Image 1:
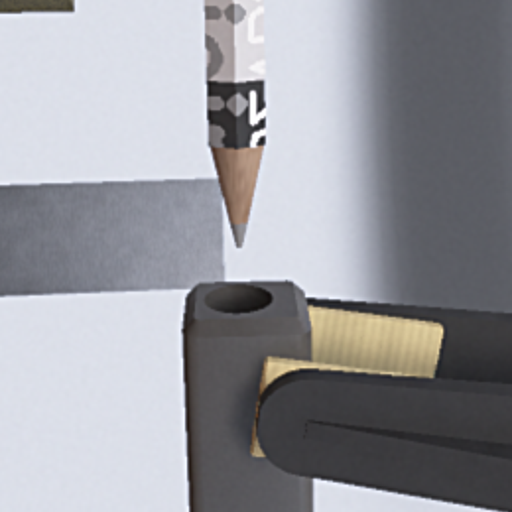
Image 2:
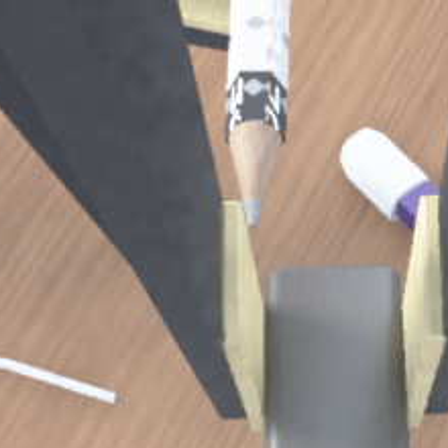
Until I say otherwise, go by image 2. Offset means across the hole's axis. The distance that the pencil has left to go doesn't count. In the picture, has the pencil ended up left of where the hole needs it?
Yes
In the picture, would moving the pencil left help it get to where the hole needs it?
No
